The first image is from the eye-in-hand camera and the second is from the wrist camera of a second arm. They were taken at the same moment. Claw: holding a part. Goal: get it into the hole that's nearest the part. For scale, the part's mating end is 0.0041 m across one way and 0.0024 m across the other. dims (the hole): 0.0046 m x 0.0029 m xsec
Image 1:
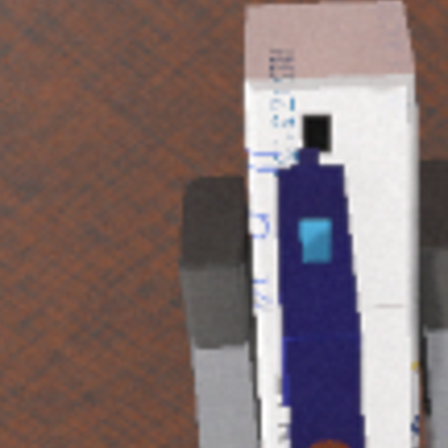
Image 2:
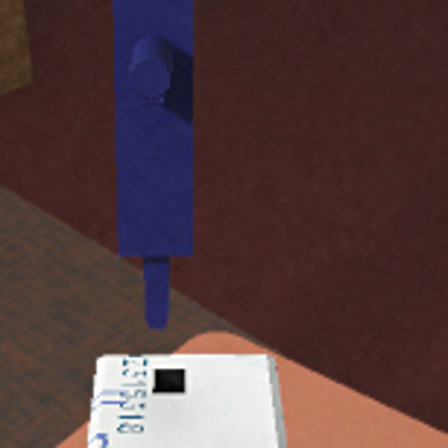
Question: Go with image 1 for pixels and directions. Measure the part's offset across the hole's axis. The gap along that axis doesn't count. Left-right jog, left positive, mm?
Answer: -1 mm
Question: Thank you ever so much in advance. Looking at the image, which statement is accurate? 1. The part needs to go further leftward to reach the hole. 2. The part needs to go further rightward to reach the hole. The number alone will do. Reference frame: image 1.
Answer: 2
